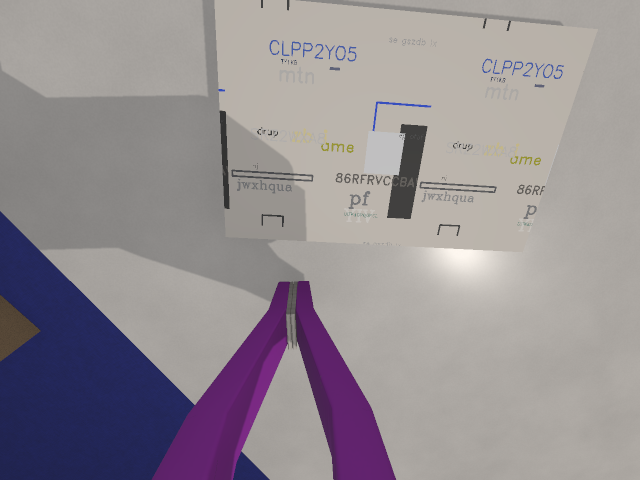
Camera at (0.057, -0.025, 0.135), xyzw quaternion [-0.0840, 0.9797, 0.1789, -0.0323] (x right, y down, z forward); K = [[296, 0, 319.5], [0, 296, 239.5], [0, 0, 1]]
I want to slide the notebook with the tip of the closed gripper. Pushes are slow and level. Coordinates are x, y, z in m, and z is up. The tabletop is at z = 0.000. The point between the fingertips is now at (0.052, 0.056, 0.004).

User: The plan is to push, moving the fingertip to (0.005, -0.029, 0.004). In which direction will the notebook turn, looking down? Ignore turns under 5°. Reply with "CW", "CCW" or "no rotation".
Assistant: CCW

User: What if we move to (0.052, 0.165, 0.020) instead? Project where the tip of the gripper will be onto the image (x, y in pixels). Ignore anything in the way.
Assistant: (266, 469)

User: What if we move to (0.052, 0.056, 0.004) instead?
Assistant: (294, 296)
